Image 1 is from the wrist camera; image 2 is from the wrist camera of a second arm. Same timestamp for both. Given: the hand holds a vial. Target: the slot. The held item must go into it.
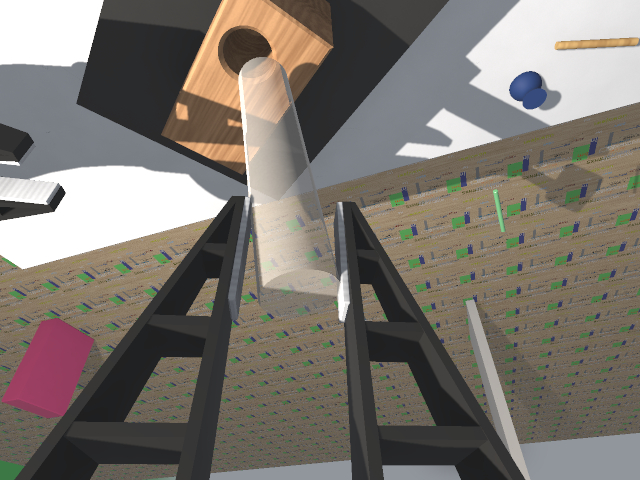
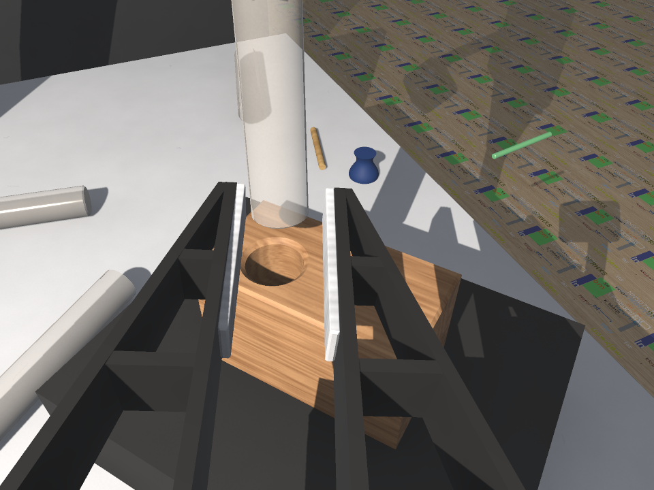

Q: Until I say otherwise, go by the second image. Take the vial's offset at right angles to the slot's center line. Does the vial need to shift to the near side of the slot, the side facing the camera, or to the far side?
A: near

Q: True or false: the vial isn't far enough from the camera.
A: False

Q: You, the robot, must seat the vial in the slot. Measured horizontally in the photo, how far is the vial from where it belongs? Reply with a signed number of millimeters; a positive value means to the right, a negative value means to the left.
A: +3 mm

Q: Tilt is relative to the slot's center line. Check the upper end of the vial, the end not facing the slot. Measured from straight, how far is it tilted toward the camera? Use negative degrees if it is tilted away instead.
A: -9°

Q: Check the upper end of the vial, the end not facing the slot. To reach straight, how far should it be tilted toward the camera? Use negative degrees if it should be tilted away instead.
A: 9°

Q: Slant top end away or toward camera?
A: toward
